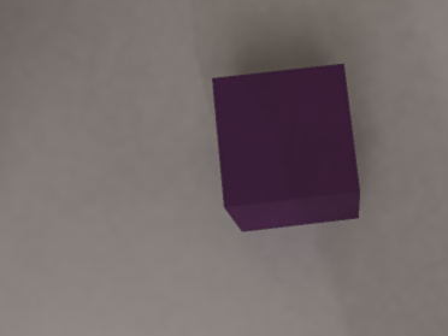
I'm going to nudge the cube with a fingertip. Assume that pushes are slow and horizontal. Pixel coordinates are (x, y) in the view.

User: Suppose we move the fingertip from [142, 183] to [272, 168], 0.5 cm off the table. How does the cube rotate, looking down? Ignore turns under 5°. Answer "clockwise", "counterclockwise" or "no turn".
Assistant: no turn
